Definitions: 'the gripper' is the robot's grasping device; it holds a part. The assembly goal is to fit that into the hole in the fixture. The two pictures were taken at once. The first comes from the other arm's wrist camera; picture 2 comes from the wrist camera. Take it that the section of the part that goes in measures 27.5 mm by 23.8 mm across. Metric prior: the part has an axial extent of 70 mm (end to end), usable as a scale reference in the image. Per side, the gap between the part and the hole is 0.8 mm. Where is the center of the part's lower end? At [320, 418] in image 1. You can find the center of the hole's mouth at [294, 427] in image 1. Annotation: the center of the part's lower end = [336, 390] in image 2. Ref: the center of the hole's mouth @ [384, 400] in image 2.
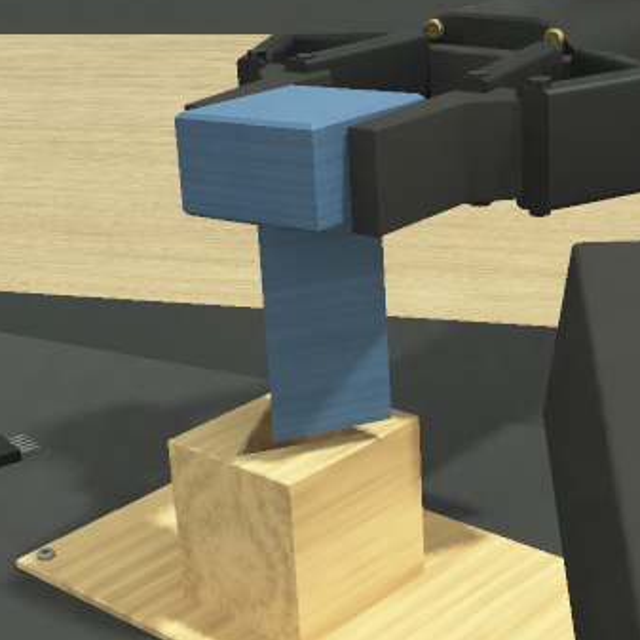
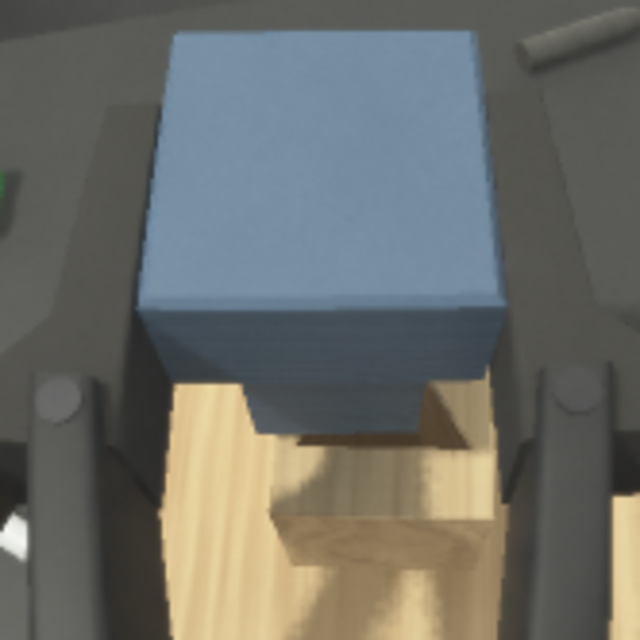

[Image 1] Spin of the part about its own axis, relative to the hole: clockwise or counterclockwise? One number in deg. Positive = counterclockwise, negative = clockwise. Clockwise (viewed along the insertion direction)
3
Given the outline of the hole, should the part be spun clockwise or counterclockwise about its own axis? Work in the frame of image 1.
Clockwise
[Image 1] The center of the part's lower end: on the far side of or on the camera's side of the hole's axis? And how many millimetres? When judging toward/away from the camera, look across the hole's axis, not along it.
Camera's side, 5.8 mm
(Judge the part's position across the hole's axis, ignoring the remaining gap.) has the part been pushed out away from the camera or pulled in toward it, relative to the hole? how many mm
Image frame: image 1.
pulled in toward the camera, 5.8 mm
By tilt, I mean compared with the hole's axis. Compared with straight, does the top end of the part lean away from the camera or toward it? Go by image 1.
away
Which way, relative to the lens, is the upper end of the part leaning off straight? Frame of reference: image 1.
Away from the lens
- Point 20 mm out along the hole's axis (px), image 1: [288, 345]
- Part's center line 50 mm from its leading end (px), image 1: [306, 198]
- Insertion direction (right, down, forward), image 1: [0.06, 0.92, 0.38]
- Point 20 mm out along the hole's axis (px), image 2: [383, 351]
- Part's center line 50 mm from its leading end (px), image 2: [327, 245]
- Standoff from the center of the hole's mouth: 4.3 mm
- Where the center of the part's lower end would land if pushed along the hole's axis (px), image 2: [337, 399]
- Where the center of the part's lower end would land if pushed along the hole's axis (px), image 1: [321, 436]
